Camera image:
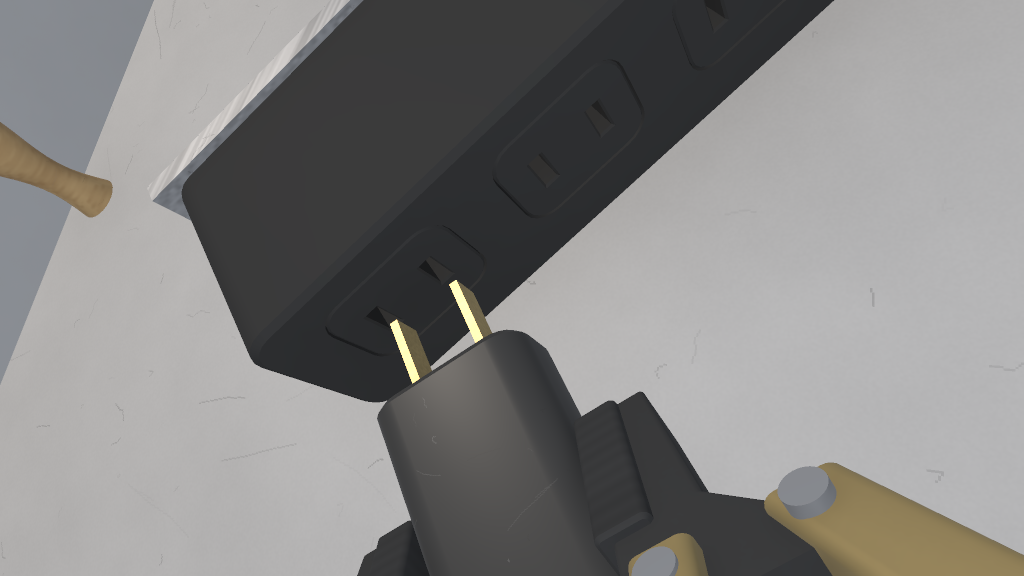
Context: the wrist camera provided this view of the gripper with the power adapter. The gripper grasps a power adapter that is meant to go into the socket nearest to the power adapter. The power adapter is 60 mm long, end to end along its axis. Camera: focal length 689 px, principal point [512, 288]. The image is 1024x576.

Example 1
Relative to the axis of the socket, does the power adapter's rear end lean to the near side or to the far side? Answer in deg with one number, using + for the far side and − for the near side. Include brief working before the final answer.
If it were straight, the power adapter would be seen about 55° from end-on
It's seen about 58° from end-on
Its rear end leans 58 - 55 = 3° to the far side, so its leading end points to the near side
=> 3

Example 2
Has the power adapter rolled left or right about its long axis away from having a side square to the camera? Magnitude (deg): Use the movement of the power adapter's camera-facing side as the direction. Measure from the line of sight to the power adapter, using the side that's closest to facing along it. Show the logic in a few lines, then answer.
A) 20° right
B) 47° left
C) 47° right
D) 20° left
Across its leading end, its midline runs from [399, 327] to [464, 284]
Square to the camera, that would run from [393, 322] to [468, 290]
So it's rolled about 20° left
=> D

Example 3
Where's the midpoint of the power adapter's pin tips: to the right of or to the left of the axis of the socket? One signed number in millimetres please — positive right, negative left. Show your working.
Leading end at [431, 306], socket at [410, 295]
Gap along the axis ≈ 3.2 mm
Pushed straight in, it lands at [423, 294]
Its miss has a component of 11.4 px right
Scale that way ≈ 5.69 px/mm
Offset = 11.4 / 5.69 = 2.0 mm
=> 2.0

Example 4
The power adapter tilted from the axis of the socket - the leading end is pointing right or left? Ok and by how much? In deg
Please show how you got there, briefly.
Leading end at [431, 306]
30 mm back along its center line: [495, 458]
If it were straight, that would be at [520, 440]
The difference has a component of 30.8 px left
At about 6.61 px/mm, that's 30.8 / 6.61 = 4.7 mm
Its rear end leans asin(4.7 / 30) = 9° that way, so its leading end points right
=> Right, 9°

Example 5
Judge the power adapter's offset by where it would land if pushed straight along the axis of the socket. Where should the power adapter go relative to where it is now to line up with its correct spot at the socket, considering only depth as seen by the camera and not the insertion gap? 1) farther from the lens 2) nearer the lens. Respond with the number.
2

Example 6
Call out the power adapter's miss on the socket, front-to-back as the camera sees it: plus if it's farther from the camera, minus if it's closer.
+1.8 mm

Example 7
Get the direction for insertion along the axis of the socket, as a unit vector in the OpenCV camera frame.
[-0.52, -0.66, 0.54]

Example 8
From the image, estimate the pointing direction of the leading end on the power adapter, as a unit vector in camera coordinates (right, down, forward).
[-0.39, -0.76, 0.51]
